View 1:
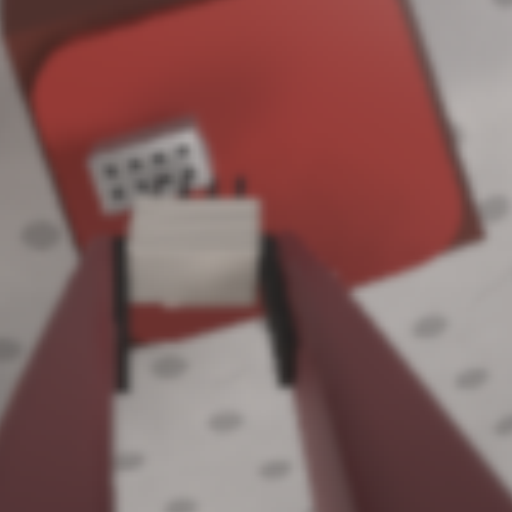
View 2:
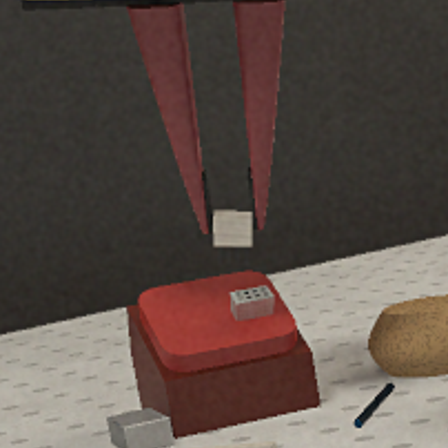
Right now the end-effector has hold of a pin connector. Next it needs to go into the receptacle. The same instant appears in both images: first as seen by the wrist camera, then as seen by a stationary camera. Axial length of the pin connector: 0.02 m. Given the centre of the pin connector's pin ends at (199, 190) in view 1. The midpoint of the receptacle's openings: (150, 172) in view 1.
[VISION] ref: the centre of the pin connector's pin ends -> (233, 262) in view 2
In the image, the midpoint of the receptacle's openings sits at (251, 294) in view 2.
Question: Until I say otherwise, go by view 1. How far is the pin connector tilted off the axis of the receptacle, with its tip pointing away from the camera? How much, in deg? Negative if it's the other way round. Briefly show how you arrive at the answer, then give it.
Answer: Tip at (199, 190)
20 mm back along its center line: (192, 278)
If it were straight, that would be at (198, 239)
The difference has a component of 41.6 px away from the camera
At about 7.77 px/mm, that's 41.6 / 7.77 = 5.4 mm
Its back end leans asin(5.4 / 20) = 16° that way, so its tip points toward the camera
=> -16

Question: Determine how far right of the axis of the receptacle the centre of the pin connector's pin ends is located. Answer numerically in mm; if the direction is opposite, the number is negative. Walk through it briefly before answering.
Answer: Tip at (199, 190), receptacle at (150, 172)
Gap along the axis ≈ 16.7 mm
Pushed straight in, it lands at (199, 157)
Its miss has a component of 47.7 px right
Scale that way ≈ 7.12 px/mm
Offset = 47.7 / 7.12 = 6.7 mm
=> 6.7

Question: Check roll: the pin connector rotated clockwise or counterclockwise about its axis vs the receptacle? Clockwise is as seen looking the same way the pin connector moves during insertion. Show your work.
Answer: Across its tip, its midline runs from (154, 189) to (244, 191)
Matched to the receptacle, that would run from (156, 201) to (242, 179)
So it's rolled about 18° clockwise
=> Clockwise

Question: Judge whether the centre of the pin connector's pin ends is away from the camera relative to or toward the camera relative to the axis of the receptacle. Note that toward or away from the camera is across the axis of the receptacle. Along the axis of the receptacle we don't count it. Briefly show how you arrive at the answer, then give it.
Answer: View 1: tip at (199, 190), receptacle at (150, 172)
View 2: tip at (233, 262), receptacle at (251, 294)
Let g be the gap along the axis, d the offset away from view 1's camera, and s the offset to the right in view 1
s ≈ 6.7 mm
In view 1 it looks 1.7 mm out along the axis: 0.28 g + 0.96 d - 0.06 s = 1.7
In view 2 it looks 12.7 mm out along the axis: 0.83 g + 0.55 d + 0.04 s = 12.7
Solving: g = 16.8 mm, d = -2.7 mm
=> Toward
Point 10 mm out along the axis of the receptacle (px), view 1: (148, 192)
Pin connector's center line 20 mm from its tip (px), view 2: (232, 213)
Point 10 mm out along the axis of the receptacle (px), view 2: (250, 273)
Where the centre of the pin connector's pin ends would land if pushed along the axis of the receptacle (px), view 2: (234, 297)

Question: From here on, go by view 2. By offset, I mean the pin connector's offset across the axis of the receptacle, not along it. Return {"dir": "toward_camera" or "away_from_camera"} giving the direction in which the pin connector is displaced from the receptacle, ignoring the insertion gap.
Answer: {"dir": "toward_camera"}

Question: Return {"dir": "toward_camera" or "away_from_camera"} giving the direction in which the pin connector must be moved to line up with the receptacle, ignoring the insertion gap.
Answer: {"dir": "away_from_camera"}
